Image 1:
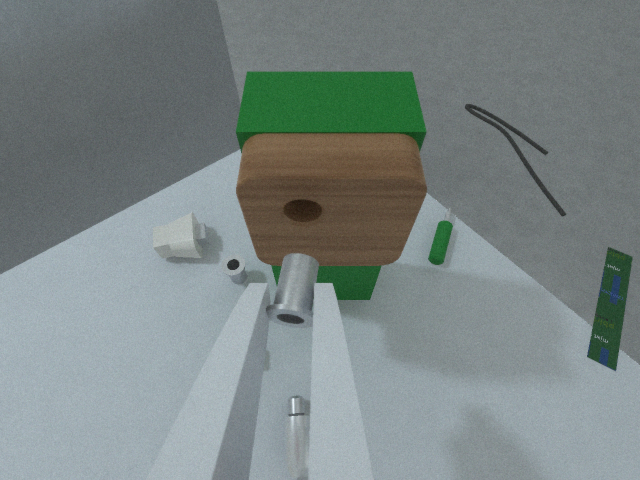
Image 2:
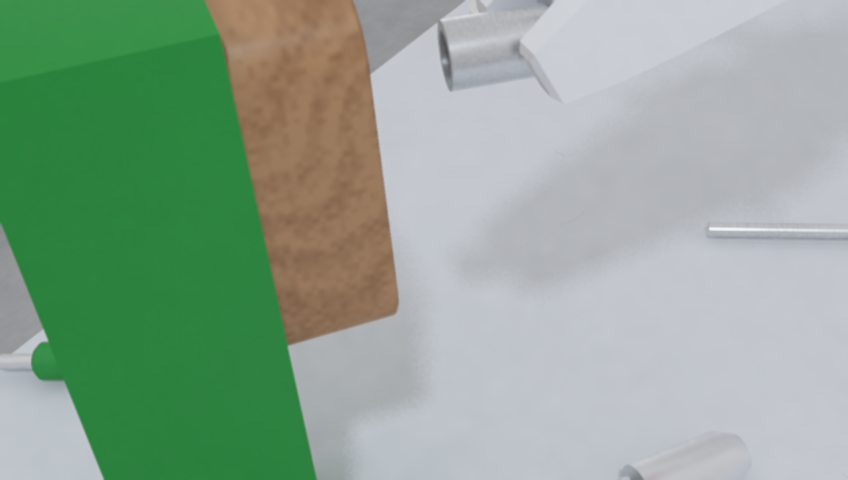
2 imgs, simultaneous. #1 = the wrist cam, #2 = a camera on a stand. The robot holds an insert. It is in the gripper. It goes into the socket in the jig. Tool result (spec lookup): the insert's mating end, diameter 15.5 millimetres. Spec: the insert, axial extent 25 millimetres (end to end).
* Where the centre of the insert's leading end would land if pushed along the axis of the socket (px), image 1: (302, 218)
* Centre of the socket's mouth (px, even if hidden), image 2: (339, 65)
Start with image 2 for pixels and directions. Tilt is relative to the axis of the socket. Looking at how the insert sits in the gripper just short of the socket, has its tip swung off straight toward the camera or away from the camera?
Its tip has swung 7° away from the camera.
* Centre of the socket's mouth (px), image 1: (302, 213)
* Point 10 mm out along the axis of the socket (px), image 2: (384, 54)
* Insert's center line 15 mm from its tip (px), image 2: (512, 44)
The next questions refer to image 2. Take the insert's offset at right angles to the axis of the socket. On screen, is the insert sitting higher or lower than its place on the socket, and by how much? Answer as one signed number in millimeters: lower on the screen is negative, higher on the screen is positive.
-3.2 mm
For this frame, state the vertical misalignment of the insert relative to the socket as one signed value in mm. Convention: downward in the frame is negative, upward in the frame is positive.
-3.2 mm
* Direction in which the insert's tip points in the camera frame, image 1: [0.14, -0.84, 0.52]
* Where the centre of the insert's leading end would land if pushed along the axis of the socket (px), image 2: (341, 80)
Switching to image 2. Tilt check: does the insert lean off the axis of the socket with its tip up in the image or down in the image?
Up
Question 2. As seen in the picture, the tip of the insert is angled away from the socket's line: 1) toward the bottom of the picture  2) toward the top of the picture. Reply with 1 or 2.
2
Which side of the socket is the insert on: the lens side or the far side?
the far side
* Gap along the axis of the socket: 23.2 mm
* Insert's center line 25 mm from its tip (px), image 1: (290, 318)
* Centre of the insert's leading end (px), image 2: (445, 56)
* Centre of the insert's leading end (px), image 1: (301, 262)
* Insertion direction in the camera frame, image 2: [-0.94, 0.26, -0.21]
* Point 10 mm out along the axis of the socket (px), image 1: (302, 232)
